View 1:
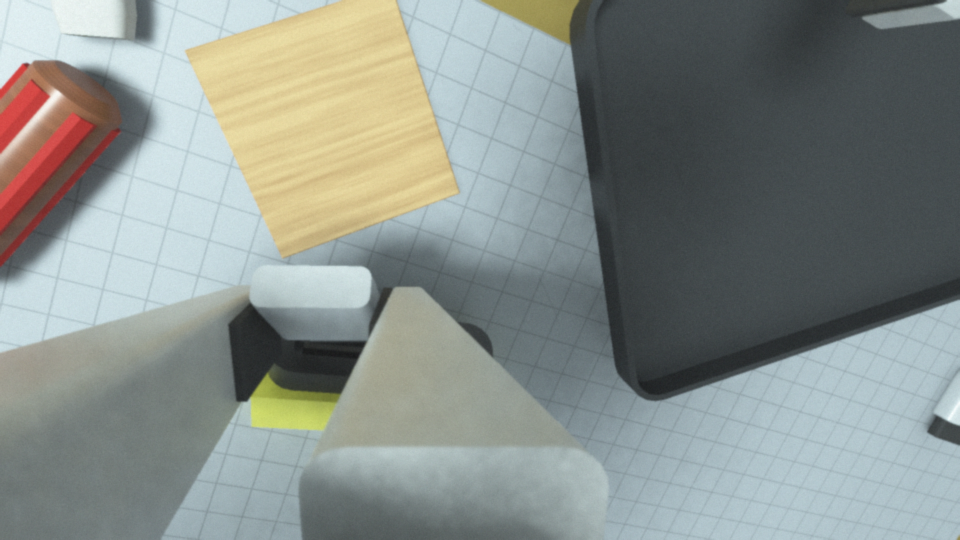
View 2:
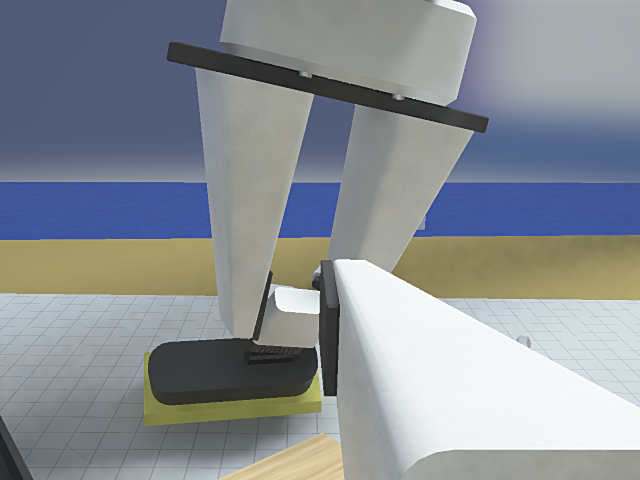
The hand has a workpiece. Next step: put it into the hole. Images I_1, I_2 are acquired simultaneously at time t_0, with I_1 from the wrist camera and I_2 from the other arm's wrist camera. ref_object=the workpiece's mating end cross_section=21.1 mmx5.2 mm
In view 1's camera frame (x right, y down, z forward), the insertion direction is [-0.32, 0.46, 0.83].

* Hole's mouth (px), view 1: (335, 346)
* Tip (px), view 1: (340, 333)
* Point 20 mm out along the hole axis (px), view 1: (344, 318)
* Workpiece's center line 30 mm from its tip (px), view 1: (315, 292)
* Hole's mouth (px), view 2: (271, 356)
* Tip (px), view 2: (273, 347)
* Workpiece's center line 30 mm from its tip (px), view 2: (304, 307)
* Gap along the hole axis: 9.8 mm
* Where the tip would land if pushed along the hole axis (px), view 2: (271, 356)
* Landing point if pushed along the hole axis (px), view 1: (335, 346)
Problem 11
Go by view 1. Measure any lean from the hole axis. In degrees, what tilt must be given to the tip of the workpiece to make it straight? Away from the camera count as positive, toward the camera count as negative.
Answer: -9.0°
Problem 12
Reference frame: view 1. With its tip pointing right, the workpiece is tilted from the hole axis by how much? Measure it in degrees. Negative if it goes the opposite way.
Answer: 14.7
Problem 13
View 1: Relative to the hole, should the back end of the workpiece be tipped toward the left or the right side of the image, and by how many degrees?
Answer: Toward the right side, 14.7 degrees
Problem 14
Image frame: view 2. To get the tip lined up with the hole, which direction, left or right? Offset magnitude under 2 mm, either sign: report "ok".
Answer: ok
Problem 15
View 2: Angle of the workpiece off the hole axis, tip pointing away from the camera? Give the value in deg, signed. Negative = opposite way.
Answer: -11.0
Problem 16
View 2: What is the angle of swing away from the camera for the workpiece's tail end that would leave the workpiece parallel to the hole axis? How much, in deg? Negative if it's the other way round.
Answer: -11.0
